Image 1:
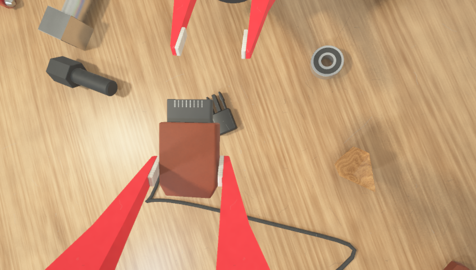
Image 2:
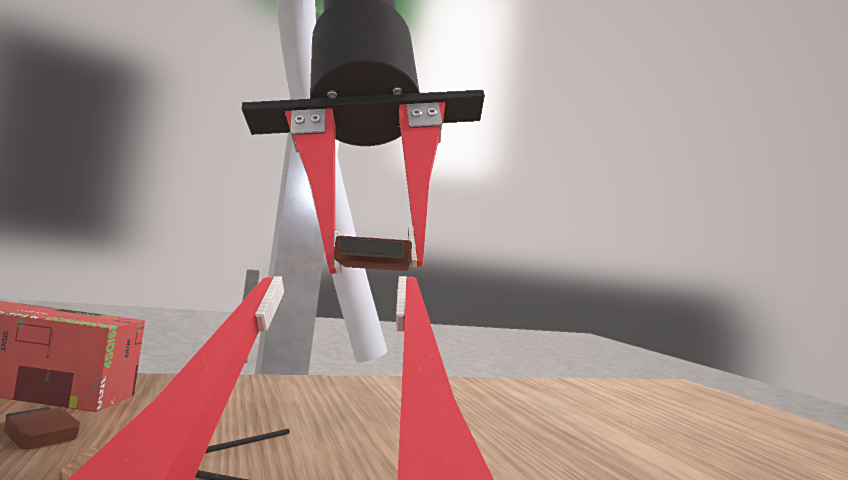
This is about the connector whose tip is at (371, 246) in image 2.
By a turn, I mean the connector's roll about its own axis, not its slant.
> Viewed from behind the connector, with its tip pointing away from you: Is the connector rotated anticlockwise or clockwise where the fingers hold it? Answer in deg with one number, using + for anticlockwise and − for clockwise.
8.6
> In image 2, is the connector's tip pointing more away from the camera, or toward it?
Toward
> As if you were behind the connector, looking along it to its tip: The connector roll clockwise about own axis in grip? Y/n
No
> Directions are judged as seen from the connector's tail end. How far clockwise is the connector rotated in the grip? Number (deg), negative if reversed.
-8.6
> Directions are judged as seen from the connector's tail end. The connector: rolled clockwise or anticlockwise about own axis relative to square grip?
Anticlockwise
